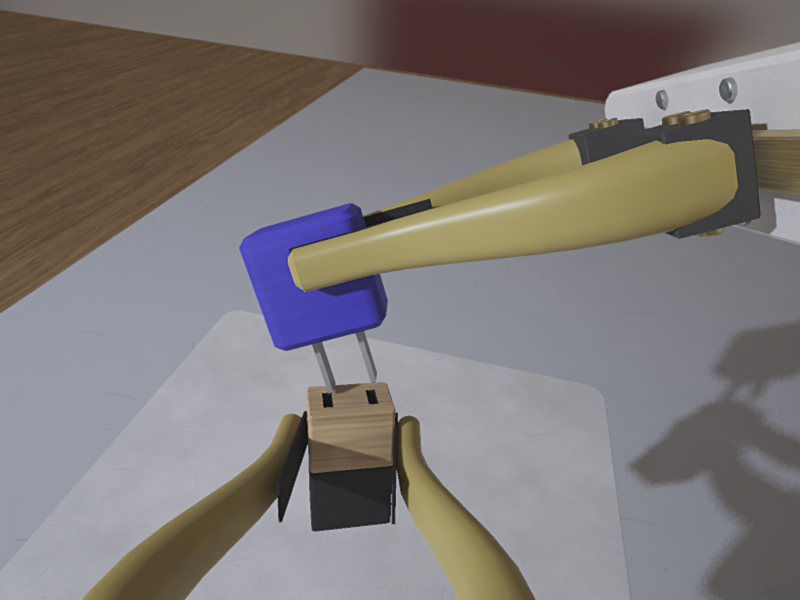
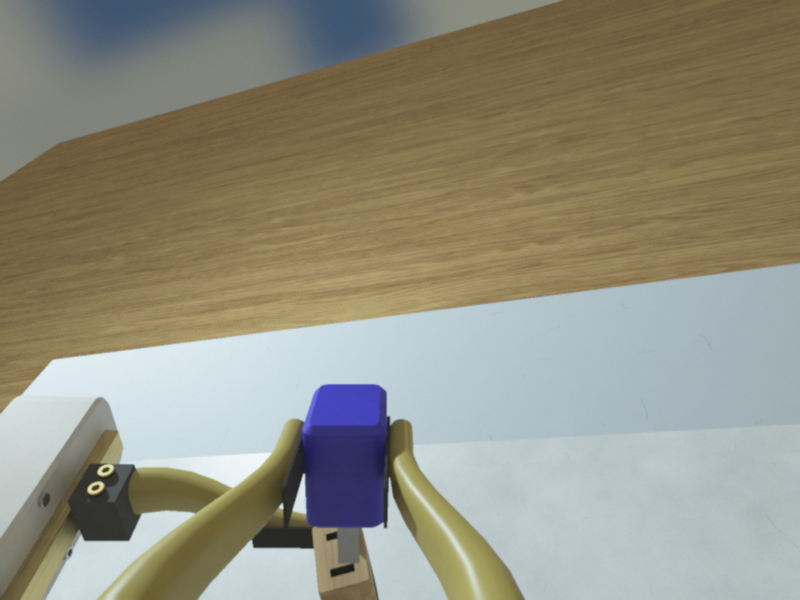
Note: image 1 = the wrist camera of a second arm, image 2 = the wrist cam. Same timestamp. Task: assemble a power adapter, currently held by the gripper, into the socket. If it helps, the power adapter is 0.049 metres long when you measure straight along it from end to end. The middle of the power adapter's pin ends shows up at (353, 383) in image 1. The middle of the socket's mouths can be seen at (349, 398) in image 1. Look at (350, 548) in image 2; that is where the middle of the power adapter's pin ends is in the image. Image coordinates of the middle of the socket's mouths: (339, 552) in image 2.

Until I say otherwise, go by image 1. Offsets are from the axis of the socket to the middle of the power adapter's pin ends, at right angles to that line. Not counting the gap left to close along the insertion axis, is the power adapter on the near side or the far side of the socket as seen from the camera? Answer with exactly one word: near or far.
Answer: far

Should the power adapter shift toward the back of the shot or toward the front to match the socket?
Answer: Toward the front

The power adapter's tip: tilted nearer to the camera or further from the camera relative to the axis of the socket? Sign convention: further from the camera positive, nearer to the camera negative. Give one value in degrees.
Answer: -9

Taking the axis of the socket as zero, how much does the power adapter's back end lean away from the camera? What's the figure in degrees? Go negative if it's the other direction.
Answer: +9

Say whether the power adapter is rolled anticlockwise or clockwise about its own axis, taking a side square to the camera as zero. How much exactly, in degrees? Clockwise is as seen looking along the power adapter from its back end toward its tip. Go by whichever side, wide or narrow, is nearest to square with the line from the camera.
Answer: 12 degrees clockwise

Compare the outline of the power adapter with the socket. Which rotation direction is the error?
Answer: Clockwise

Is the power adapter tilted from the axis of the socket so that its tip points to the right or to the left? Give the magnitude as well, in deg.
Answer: 17 degrees right

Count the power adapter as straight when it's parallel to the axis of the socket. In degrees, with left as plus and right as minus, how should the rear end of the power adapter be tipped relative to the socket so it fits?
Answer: -17°
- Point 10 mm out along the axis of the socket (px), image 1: (350, 367)
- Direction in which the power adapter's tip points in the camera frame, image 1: [0.27, 0.93, 0.26]
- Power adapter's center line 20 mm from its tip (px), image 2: (349, 492)
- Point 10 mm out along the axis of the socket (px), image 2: (334, 532)
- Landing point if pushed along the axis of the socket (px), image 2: (351, 553)
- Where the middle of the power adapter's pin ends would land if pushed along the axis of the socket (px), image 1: (353, 391)

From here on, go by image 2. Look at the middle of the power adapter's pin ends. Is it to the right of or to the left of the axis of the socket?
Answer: Right

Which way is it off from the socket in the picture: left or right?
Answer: Right

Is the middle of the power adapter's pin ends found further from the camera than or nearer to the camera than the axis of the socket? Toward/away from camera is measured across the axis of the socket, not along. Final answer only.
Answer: Nearer

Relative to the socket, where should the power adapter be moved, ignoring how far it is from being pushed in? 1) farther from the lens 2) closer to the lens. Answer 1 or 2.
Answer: 1

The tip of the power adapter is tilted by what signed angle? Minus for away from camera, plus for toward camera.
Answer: +15°

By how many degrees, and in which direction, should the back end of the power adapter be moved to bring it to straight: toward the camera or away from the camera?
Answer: 15°, toward the camera
